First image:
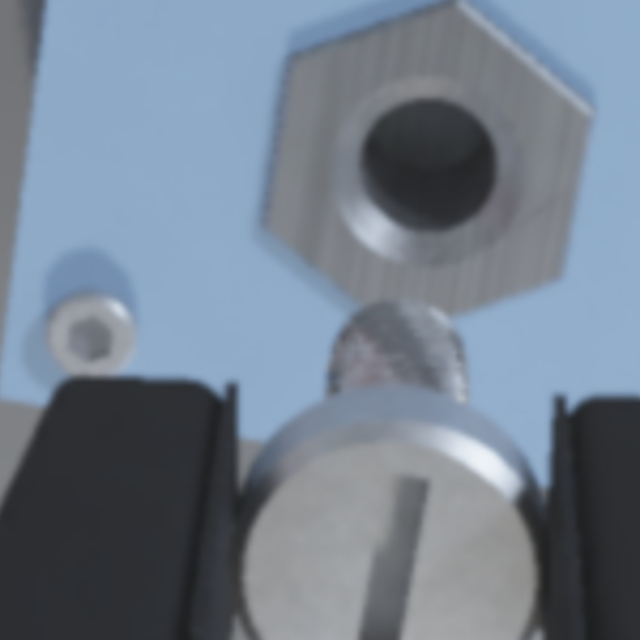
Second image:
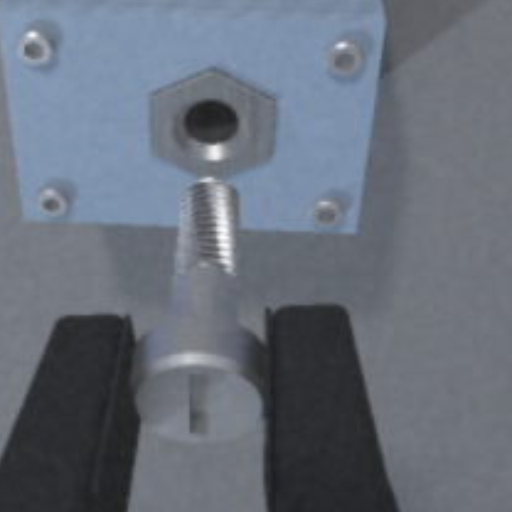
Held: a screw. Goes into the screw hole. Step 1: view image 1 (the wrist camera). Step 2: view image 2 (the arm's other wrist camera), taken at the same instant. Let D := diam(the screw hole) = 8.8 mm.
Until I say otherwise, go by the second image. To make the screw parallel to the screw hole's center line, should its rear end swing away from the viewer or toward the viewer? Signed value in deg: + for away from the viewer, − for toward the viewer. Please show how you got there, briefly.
Tip at (211, 198)
30 mm back along its center line: (199, 386)
If it were straight, that would be at (200, 387)
The difference has a component of 1.1 px toward the viewer
At about 5.73 px/mm, that's 1.1 / 5.73 = 0.2 mm
Its rear end leans asin(0.2 / 30) = 0° that way
So: 0
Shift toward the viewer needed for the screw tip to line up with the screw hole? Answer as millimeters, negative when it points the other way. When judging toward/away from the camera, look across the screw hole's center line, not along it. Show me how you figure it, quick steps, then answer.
The second image: tip at (211, 198), screw hole at (211, 130)
The first image: tip at (397, 362), screw hole at (428, 172)
Let g be the gap along the axis, d the offset away from the second image's camera, and s the offset to the right in the second image
s ≈ 0.6 mm
In the second image it looks 9.1 mm out along the axis: 0.63 g + 0.78 d = 9.1
In the first image it looks 10.7 mm out along the axis: 0.24 g - 0.95 d - 0.19 s = 10.7
Solving: g = 21.7 mm, d = -5.9 mm
So: -5.9
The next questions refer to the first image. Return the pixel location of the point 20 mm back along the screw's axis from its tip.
(393, 485)
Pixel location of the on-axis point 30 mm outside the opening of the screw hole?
(428, 310)
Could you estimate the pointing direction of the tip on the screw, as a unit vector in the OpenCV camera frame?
[-0.06, -0.37, 0.93]
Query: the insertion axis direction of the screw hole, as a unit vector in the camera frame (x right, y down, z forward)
[-0.06, -0.36, 0.93]
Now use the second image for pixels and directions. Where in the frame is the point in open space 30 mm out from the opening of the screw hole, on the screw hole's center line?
(202, 274)
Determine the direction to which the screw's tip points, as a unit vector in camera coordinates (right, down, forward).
[0.05, -0.58, 0.81]
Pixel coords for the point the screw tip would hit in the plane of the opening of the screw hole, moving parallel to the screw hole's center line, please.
(216, 100)
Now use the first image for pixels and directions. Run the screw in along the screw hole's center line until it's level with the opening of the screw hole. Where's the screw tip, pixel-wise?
(401, 258)
